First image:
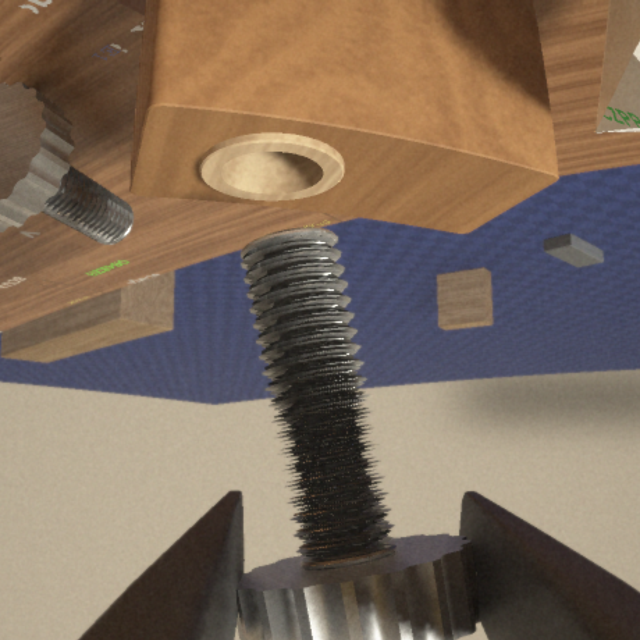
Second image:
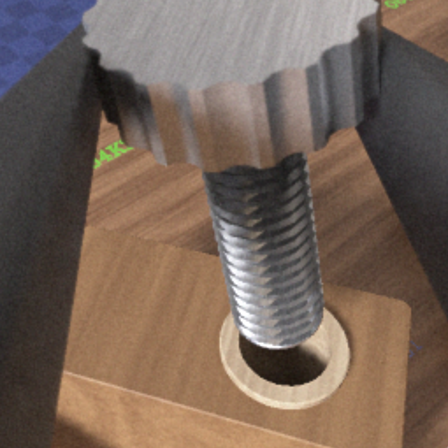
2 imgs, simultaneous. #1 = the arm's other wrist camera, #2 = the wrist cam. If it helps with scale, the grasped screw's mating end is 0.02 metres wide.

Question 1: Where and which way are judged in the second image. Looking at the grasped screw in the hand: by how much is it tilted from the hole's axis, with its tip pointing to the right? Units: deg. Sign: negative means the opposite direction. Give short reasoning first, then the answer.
Tip at (278, 312)
50 mm back along its center line: (249, 136)
If it were straight, that would be at (303, 140)
The difference has a component of 54.2 px to the left
At about 5.63 px/mm, that's 54.2 / 5.63 = 9.6 mm
Its tail end leans asin(9.6 / 50) = 11° that way, so its tip points to the right
Final answer: 11
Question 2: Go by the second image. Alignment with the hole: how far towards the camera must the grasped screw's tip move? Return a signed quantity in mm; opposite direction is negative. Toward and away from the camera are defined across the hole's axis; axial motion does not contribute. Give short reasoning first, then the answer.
The second image: tip at (278, 312), hole at (284, 343)
The first image: tip at (287, 243), hole at (271, 174)
Let g be the gap along the axis, d the offset away from the second image's camera, and s the offset to the right in the second image
s ≈ -2.4 mm
In the second image it looks 6.1 mm out along the axis: 0.57 g + 0.82 d + 0.01 s = 6.1
In the first image it looks 14.0 mm out along the axis: 0.9 g + 0.42 d - 0.09 s = 14.0
Solving: g = 17.5 mm, d = -4.7 mm
Final answer: -4.7
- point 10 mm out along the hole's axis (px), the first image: (271, 216)
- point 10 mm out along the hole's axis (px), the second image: (288, 317)
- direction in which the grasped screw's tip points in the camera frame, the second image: [0.19, 0.81, 0.56]
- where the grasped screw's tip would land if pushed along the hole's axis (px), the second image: (271, 358)
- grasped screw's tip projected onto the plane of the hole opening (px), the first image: (288, 165)
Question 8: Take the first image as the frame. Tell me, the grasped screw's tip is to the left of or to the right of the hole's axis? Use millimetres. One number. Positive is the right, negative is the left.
3.3
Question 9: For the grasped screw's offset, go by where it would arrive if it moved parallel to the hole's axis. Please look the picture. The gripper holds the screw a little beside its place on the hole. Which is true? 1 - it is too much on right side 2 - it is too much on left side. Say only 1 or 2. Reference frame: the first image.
1
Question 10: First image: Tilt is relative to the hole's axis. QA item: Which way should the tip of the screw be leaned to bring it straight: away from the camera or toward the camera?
The tip should be leaned 2° away from the camera.
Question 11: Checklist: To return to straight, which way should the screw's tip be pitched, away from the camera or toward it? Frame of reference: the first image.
The tip should be pitched 2° away from the camera.
